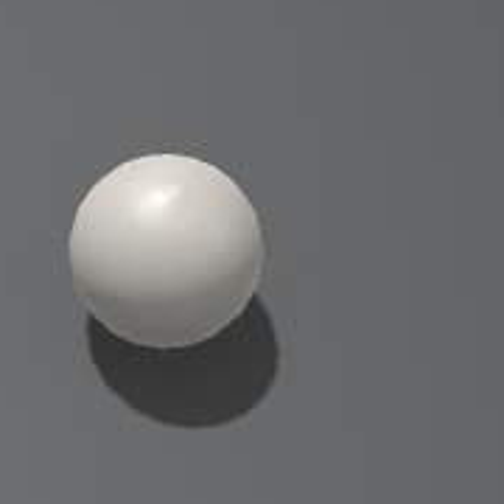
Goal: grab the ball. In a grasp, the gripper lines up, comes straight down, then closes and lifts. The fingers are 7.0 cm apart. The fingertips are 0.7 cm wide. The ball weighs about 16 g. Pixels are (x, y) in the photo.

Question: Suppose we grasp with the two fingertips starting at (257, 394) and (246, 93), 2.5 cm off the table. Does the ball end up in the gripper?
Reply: No.
